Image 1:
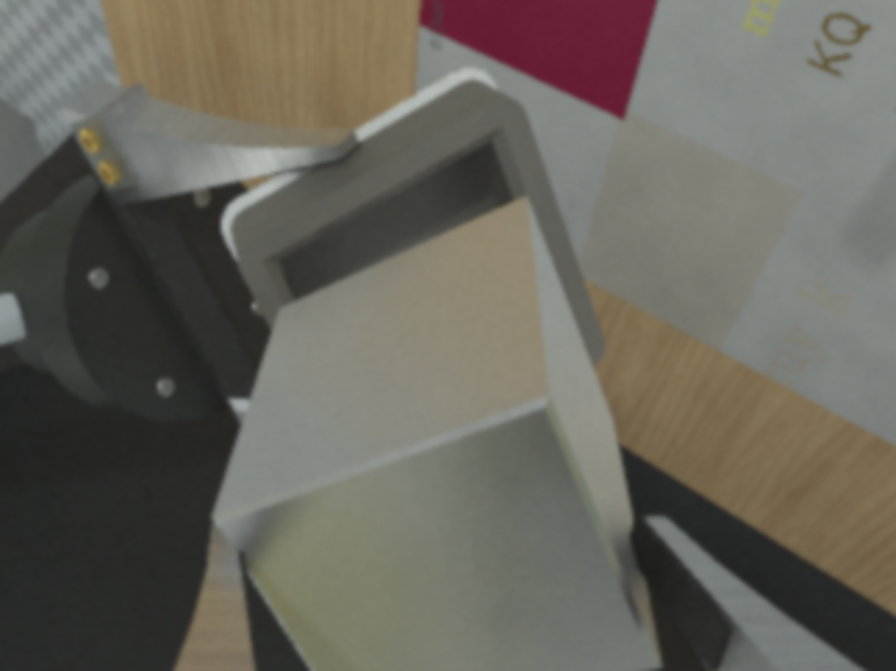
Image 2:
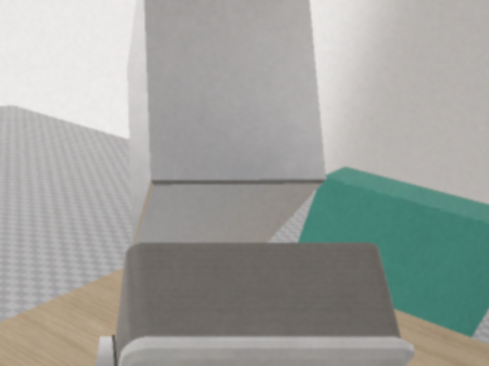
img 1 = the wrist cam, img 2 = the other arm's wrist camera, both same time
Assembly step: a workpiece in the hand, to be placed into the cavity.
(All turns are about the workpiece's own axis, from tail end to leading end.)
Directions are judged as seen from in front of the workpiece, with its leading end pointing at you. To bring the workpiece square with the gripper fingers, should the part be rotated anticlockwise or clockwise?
Anticlockwise
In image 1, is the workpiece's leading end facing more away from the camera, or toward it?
Away
